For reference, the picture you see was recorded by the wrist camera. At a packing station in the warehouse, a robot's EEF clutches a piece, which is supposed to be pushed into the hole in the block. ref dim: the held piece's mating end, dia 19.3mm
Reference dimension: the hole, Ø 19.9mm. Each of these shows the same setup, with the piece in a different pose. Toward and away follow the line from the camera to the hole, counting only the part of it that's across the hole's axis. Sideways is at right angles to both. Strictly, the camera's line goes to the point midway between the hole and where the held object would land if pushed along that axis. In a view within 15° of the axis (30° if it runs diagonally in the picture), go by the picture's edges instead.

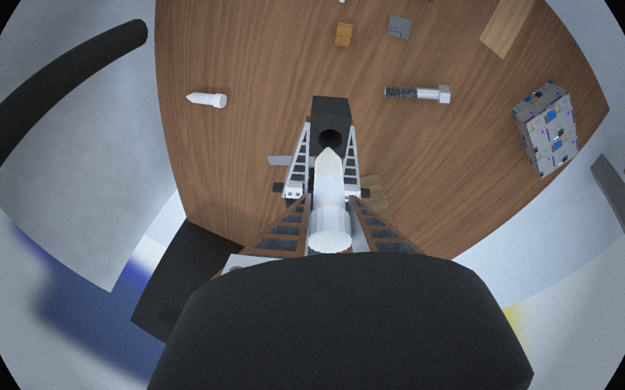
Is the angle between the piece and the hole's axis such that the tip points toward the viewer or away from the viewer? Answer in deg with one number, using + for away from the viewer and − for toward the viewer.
2
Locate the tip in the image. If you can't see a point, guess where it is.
(328, 149)
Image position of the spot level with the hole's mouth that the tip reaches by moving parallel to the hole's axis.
(328, 145)

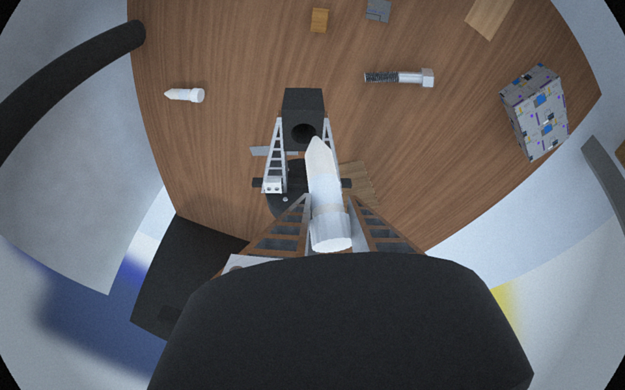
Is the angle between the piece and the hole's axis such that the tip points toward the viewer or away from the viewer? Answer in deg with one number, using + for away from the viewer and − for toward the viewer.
-5
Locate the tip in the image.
(315, 138)
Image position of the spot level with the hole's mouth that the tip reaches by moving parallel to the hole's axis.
(315, 134)

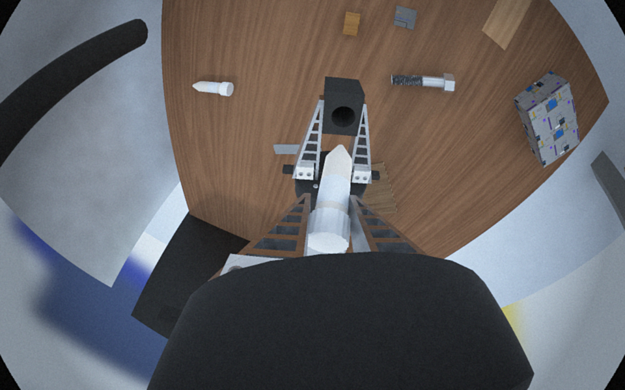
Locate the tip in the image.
(340, 146)
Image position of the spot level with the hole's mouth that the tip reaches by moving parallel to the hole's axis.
(339, 132)

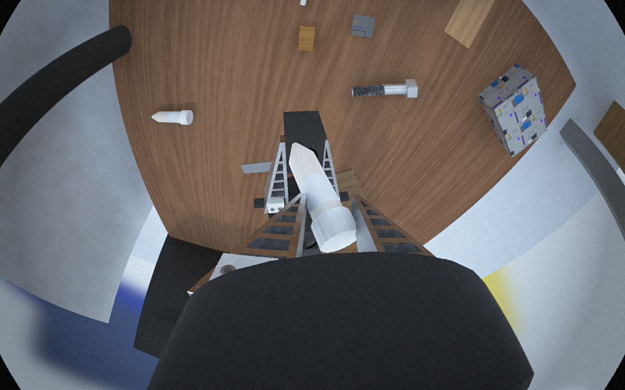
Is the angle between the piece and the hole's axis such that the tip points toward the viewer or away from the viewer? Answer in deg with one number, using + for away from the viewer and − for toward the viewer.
-4
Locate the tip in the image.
(295, 145)
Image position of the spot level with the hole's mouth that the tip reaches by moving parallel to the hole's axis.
(294, 143)

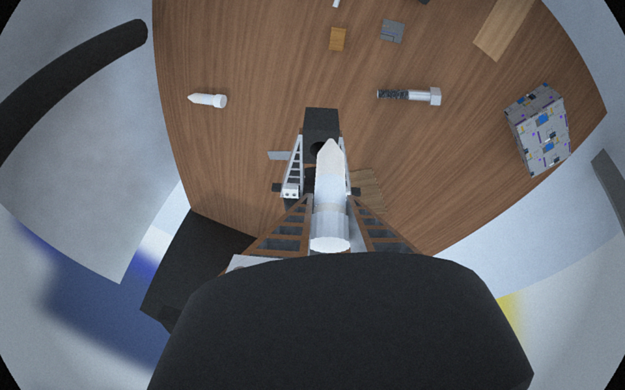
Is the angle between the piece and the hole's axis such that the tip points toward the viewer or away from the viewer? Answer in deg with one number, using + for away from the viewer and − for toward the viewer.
-3
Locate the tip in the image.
(330, 140)
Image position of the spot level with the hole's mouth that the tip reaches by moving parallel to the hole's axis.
(330, 129)

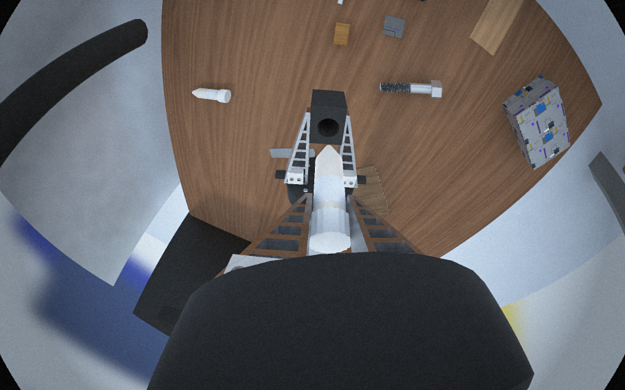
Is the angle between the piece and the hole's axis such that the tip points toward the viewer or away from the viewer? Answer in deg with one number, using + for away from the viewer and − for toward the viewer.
0
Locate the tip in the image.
(328, 147)
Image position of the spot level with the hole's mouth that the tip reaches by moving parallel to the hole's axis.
(328, 128)

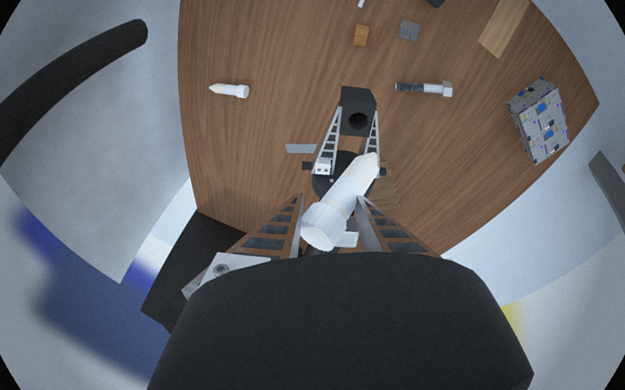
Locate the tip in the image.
(374, 154)
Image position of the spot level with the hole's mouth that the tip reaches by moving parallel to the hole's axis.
(363, 119)

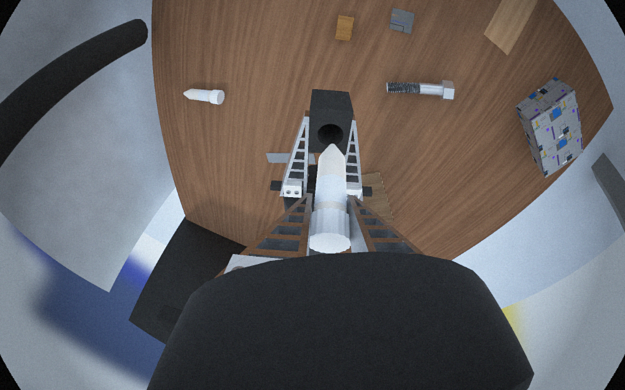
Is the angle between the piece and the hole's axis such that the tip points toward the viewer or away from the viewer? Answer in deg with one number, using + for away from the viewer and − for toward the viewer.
-1
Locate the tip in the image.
(332, 146)
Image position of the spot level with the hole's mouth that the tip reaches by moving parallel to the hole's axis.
(332, 145)
